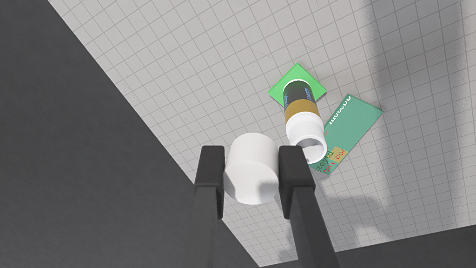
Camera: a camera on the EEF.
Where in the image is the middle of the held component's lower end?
(254, 153)
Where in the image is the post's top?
(308, 150)
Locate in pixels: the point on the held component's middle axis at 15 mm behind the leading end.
(251, 171)
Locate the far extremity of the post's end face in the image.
(308, 163)
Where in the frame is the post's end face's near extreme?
(308, 136)
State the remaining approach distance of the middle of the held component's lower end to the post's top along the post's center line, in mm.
18.5 mm
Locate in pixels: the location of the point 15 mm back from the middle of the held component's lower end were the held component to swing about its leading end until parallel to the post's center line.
(252, 172)
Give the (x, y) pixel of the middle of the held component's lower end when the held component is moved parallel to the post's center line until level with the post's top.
(256, 134)
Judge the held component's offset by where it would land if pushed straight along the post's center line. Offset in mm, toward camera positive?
13.2 mm
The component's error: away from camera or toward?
Toward the camera.
